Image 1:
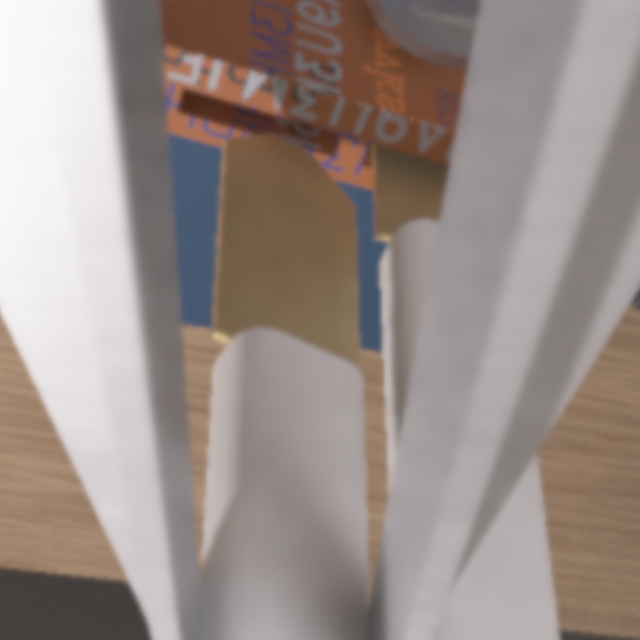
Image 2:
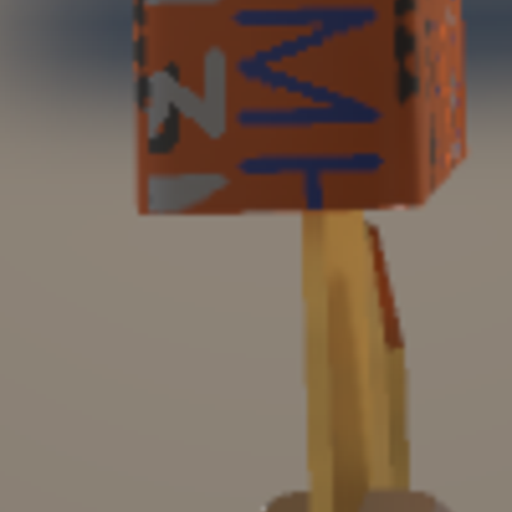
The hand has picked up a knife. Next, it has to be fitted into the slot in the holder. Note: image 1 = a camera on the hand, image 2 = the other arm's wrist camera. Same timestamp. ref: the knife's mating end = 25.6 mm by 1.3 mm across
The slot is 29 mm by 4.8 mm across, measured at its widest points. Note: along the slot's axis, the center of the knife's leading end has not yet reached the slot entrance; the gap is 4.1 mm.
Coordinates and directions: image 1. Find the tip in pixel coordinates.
(291, 144)

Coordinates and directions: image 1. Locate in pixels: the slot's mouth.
(261, 123)

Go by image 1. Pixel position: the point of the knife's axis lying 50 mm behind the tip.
(288, 363)

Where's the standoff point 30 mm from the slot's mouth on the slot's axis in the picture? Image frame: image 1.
(257, 245)

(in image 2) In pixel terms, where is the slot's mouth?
(376, 167)

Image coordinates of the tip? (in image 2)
(365, 223)

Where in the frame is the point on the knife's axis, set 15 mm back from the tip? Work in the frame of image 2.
(372, 420)

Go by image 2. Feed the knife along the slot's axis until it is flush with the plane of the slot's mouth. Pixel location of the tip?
(363, 170)

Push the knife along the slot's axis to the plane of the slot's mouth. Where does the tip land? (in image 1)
(291, 129)

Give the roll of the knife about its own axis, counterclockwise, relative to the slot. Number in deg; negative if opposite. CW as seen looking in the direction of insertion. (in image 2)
-13

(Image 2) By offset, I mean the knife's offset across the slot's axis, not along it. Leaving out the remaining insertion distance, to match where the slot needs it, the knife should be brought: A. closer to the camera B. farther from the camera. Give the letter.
B

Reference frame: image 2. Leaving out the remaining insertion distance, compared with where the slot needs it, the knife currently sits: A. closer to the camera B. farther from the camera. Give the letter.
A
